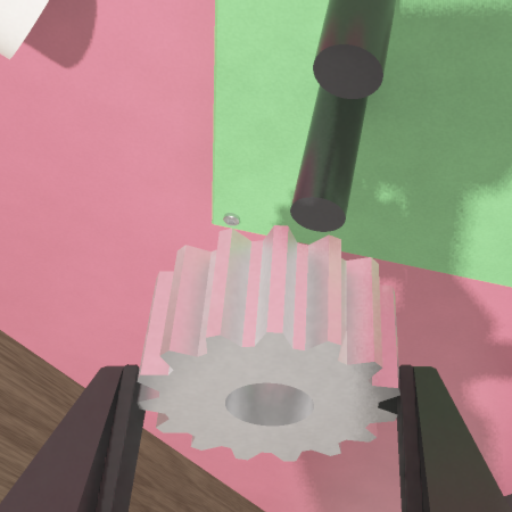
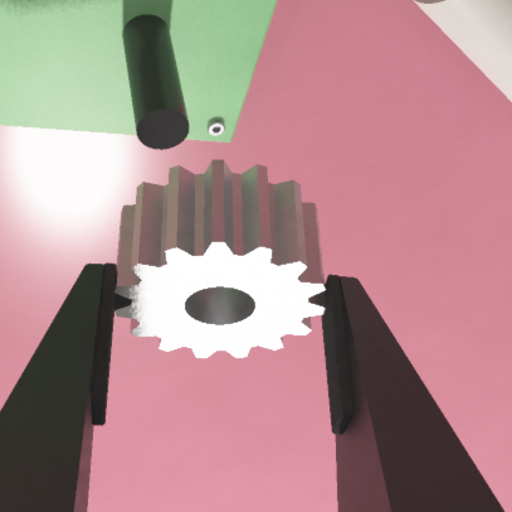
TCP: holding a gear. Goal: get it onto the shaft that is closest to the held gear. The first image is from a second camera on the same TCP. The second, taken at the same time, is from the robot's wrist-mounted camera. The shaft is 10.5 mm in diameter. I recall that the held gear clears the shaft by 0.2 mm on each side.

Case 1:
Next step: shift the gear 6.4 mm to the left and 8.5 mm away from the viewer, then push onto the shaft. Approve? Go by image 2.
No. Tilt the gear's rear end 9 deg to the right and 3 deg toward the viewer, pivoting on its leading end. Then make that move, and guide it straight on.
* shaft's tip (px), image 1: (348, 72)
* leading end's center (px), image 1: (275, 304)
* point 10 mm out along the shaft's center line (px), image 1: (337, 121)
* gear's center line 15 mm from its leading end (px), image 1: (269, 405)
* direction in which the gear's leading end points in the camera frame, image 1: [-0.01, -0.79, 0.62]
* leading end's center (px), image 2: (219, 226)
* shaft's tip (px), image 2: (163, 129)
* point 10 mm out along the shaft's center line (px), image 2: (169, 165)
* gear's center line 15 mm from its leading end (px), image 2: (220, 306)
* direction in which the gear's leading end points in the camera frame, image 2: [-0.01, -0.79, 0.62]
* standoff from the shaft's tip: 35.0 mm
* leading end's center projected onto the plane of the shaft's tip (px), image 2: (189, 89)
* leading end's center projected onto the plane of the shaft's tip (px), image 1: (318, 116)
